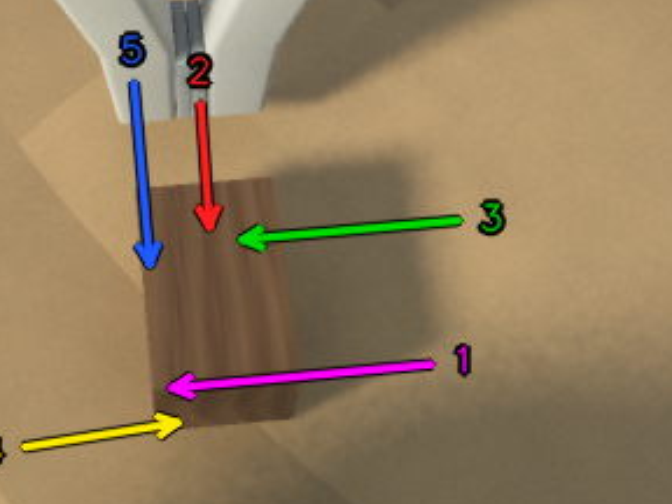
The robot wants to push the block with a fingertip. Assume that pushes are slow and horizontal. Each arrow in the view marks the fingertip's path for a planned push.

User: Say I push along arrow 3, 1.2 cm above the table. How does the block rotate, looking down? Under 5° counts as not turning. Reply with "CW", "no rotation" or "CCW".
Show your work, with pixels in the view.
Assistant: The push goes from (458, 220) to (242, 239).
In the view, it goes mostly left.
The center of mass is at (214, 303). Projected to the push's height, it's at (214, 295).
The push's line passes above the center of mass.
Pushing left, above the center of mass, turns it counterclockwise.
Answer: CCW
